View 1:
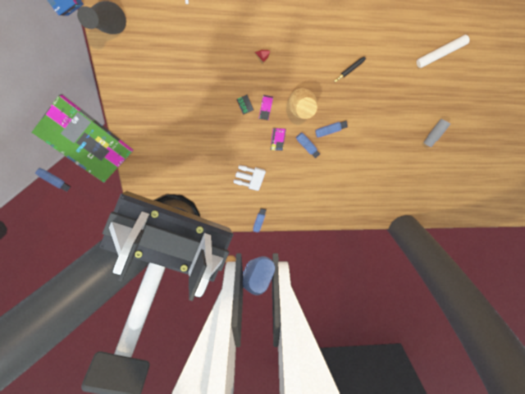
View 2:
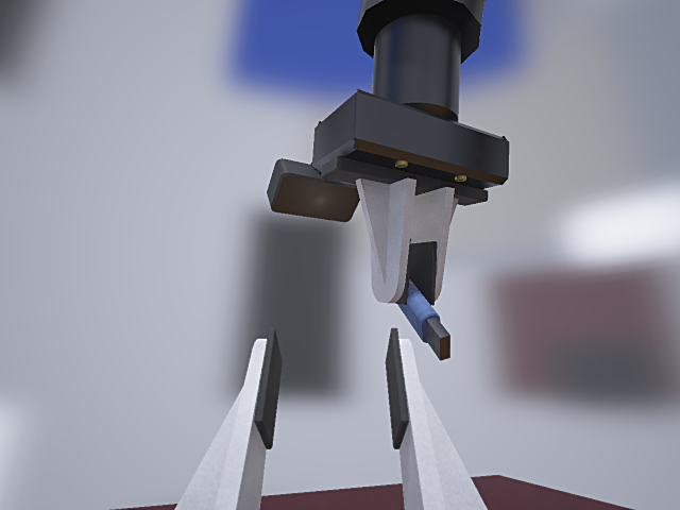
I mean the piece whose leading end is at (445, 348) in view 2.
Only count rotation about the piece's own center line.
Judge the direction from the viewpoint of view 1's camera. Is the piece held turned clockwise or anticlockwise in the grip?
clockwise
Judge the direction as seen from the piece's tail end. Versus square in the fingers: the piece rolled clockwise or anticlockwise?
clockwise
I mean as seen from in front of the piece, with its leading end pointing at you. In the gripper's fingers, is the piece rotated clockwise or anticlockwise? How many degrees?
anticlockwise, 25 degrees
